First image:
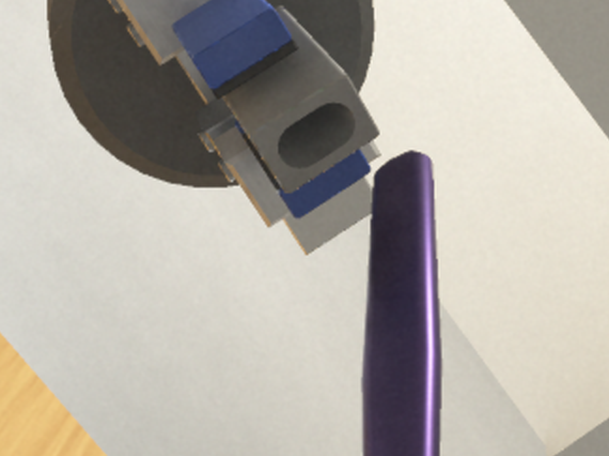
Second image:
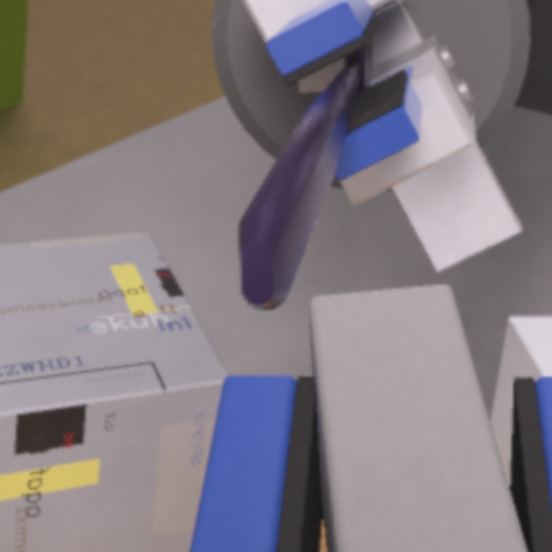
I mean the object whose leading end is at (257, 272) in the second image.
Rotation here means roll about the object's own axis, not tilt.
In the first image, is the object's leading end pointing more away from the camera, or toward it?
Away
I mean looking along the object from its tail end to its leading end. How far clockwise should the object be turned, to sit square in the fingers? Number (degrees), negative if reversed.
27
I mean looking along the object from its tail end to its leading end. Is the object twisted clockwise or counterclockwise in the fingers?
Counterclockwise
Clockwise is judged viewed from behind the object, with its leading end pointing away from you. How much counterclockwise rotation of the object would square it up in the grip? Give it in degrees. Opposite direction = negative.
-27
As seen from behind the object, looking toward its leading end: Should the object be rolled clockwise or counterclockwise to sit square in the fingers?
Clockwise
